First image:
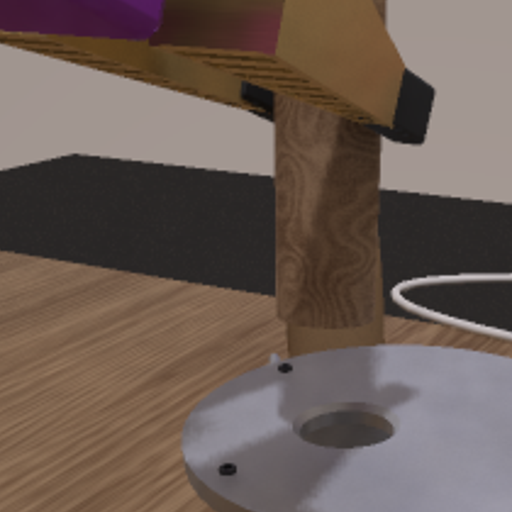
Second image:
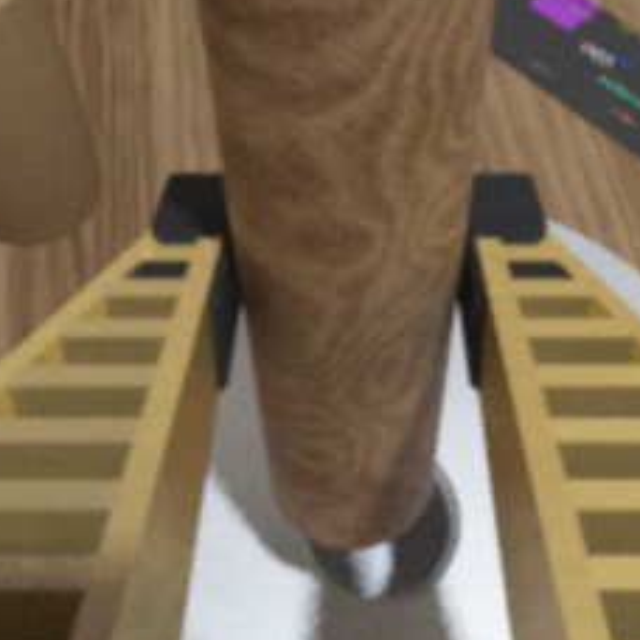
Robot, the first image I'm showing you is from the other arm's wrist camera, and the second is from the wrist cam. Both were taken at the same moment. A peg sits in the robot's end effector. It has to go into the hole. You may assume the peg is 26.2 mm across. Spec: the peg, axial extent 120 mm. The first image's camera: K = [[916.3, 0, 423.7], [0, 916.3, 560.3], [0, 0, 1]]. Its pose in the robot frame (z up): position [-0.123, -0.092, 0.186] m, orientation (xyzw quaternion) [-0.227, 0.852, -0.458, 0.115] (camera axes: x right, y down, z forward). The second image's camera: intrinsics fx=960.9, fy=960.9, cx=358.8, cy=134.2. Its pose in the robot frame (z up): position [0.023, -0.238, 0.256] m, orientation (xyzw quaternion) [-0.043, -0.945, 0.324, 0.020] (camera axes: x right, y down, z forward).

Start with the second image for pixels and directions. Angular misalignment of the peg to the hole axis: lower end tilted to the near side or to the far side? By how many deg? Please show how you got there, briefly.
Lower end at x=351, y=466
50 mm back along its center line: x=349, y=281
If it were straight, that would be at x=353, y=321
The difference has a component of 40.5 px to the far side
At about 7.5 px/mm, that's 40.5 / 7.5 = 5.4 mm
Its upper end leans asin(5.4 / 50) = 6° that way, so its lower end points to the near side
=> Near side, 6 degrees
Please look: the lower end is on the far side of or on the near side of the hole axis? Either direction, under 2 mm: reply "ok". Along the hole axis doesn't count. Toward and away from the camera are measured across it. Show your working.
The second image: lower end at x=351, y=466, hole at x=378, y=516
The first image: lower end at x=325, y=316, hole at x=346, y=423
Let g be the gap along the axis, d the offset away from the second image's camera, and s the offset to the right in the second image
s ≈ -4.9 mm
In the second image it looks 7.0 mm out along the axis: 0.28 g + 0.96 d + 0.04 s = 7.0
In the first image it looks 28.7 mm out along the axis: 0.91 g + 0.31 d - 0.29 s = 28.7
Solving: g = 30.4 mm, d = -1.4 mm
=> ok
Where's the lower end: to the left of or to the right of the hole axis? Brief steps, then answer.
Lower end at x=351, y=466, hole at x=378, y=516
Gap along the axis ≈ 30.6 mm
Pushed straight in, it lands at x=351, y=523
Its miss has a component of 26.7 px left
Scale that way ≈ 5.43 px/mm
Offset = 26.7 / 5.43 = 4.9 mm
=> Left
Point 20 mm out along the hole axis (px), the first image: x=344, y=356
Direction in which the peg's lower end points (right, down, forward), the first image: [-0.07, 0.88, 0.47]
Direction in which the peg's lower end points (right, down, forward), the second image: [0.00, 0.70, 0.72]
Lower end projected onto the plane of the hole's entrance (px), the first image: x=330, y=420
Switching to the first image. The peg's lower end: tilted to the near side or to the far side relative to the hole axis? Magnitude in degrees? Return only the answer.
Near side, 5 degrees
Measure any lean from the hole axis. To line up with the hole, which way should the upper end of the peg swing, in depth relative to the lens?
Toward the lens
